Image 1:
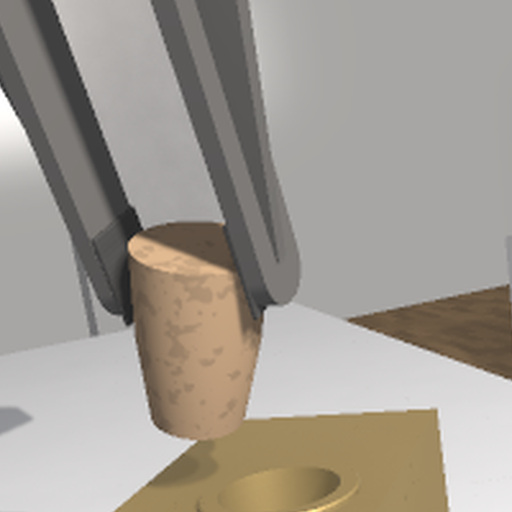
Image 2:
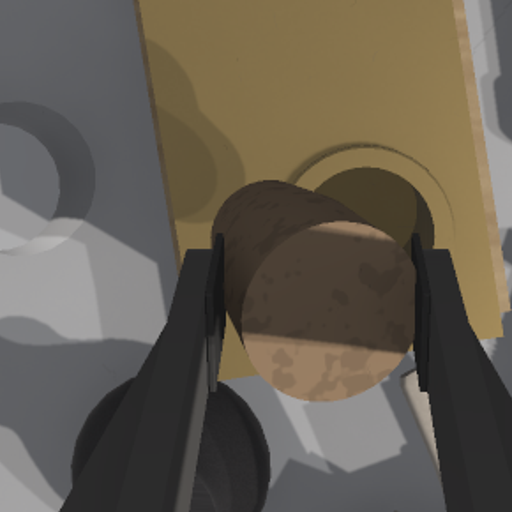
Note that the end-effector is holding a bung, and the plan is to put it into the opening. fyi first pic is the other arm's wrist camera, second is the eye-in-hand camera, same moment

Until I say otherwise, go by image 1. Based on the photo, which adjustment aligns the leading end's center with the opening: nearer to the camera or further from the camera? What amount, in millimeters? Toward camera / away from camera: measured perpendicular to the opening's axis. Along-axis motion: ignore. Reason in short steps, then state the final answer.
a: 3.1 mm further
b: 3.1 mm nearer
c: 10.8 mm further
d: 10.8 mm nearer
Leading end at (198, 414), opening at (278, 488)
Gap along the axis ≈ 14.3 mm
Pushed straight in, it lands at (210, 482)
Its miss has a component of 18.0 px further from the camera
Scale that way ≈ 1.66 px/mm
Offset = 18.0 / 1.66 = 10.8 mm
Final answer: d

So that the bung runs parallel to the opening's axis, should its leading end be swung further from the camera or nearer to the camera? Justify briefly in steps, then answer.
If it were straight, the bung would be seen about 75° from end-on
It's seen about 59° from end-on
Its back end leans 75 - 59 = 16° nearer to the camera, so its leading end points further from the camera
Final answer: nearer

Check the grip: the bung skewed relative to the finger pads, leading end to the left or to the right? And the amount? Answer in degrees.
left, 17 deg

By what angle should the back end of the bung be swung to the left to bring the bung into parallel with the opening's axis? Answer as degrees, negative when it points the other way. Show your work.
Leading end at (198, 414)
30 mm back along its center line: (199, 274)
If it were straight, that would be at (170, 263)
The difference has a component of 27.0 px to the right
At about 5.4 px/mm, that's 27.0 / 5.4 = 5.0 mm
Its back end leans asin(5.0 / 30) = 10° that way, so its leading end points to the left
Final answer: 10
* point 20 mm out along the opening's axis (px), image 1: (262, 388)
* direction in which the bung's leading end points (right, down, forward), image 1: [-0.06, 0.86, 0.51]
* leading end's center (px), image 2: (266, 235)
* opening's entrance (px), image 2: (366, 235)
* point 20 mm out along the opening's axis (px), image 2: (371, 254)
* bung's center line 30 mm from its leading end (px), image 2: (321, 299)
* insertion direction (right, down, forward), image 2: [0.00, -0.04, 1.00]
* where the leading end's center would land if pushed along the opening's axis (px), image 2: (270, 223)

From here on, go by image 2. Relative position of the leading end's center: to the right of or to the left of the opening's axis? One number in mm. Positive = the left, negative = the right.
16.8

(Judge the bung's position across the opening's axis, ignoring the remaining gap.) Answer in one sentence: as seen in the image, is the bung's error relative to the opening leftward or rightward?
Its error is leftward.
